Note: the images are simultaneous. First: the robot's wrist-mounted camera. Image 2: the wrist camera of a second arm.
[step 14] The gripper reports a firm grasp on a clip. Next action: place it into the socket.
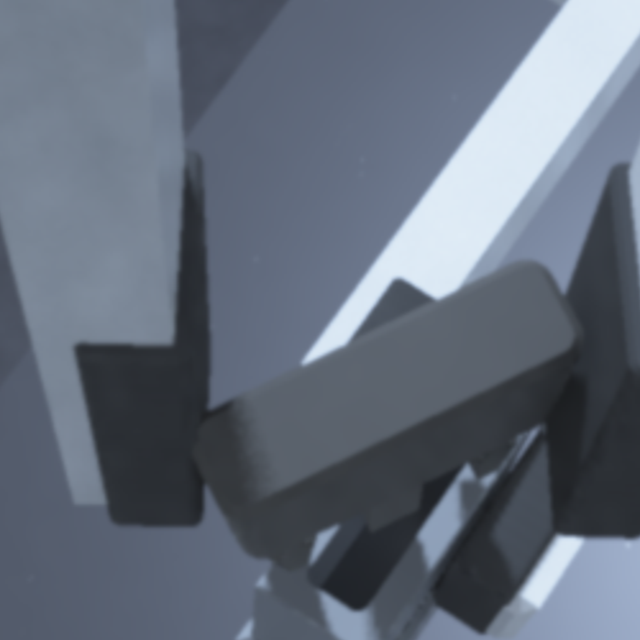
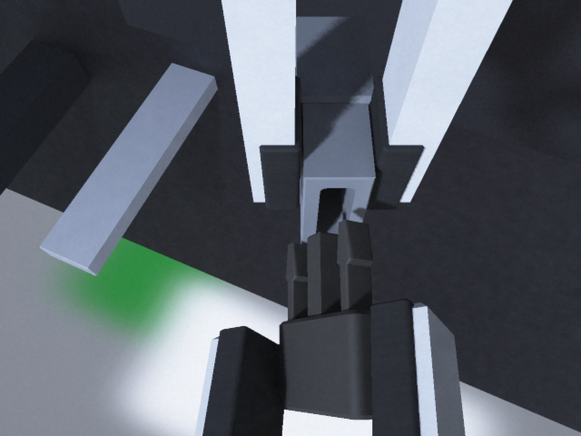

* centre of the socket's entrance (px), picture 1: [404, 494]
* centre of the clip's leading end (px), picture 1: [380, 494]
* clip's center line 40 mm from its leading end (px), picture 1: [384, 398]
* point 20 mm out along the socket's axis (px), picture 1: [429, 425]
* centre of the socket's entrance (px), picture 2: [332, 221]
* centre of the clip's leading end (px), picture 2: [325, 235]
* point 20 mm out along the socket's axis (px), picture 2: [336, 293]
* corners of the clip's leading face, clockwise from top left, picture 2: [287, 245], [345, 219], [369, 224], [309, 248]
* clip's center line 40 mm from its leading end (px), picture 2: [328, 395]
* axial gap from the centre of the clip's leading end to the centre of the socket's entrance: 0.0028 m
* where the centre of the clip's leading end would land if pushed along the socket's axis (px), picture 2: [324, 226]
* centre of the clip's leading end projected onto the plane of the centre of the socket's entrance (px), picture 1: [378, 502]
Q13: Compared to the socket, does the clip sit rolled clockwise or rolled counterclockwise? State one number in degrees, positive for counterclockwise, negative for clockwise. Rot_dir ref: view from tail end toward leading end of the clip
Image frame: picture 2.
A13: -30.1
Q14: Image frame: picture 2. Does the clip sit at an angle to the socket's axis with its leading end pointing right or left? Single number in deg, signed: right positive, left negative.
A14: 1.1
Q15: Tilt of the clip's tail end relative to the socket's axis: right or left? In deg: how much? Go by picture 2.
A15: left, 1.1°
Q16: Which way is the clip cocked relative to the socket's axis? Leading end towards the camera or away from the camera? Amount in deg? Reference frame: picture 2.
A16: towards, 11.2°
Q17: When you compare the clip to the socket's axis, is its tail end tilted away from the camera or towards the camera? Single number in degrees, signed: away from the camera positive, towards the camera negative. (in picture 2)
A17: 11.2
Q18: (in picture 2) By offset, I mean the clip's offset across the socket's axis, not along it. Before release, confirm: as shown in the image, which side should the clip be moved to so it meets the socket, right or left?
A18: Right
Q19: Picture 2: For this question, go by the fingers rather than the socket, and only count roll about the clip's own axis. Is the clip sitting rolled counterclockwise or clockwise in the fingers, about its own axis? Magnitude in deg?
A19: counterclockwise, 27.1°
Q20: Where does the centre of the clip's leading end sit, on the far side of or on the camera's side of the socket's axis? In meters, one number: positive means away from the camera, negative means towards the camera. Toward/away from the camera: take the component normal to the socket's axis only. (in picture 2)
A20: 0.0025
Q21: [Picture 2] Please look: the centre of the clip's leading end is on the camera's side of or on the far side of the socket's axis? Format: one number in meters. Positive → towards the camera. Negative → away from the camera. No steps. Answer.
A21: -0.0025
